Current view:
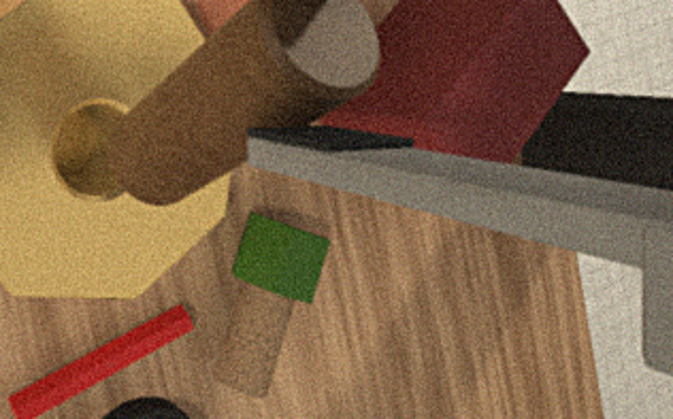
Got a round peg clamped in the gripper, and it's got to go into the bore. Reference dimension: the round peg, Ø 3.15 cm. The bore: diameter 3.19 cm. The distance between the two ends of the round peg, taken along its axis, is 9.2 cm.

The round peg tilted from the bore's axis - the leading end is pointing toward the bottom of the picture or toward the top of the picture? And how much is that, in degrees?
Down, 24 deg
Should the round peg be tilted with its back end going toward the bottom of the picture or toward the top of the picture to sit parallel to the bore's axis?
Down
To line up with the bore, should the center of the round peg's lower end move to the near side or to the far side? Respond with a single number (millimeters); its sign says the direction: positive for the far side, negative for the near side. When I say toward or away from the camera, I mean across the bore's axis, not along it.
-6
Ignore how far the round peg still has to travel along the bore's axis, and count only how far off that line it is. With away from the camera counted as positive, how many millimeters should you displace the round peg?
-6 mm
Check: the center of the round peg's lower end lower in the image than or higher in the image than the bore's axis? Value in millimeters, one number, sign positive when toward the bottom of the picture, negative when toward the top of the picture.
-3
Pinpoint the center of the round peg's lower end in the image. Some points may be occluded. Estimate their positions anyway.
(152, 158)
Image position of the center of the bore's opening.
(100, 150)
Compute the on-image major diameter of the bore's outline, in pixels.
93 px
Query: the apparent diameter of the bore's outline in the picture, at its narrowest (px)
85 px
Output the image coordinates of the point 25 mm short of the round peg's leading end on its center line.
(188, 131)
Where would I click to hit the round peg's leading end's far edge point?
(191, 168)
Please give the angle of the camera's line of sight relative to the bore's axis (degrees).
23 deg
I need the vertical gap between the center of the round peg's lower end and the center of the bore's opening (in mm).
28 mm
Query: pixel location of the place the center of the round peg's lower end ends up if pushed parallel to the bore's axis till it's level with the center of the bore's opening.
(118, 147)
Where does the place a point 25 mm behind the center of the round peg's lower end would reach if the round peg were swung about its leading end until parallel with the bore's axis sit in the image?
(189, 169)
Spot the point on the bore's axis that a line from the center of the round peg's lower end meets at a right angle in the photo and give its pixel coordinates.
(132, 161)
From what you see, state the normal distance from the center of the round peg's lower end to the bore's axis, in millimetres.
7 mm
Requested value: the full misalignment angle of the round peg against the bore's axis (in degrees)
25 deg
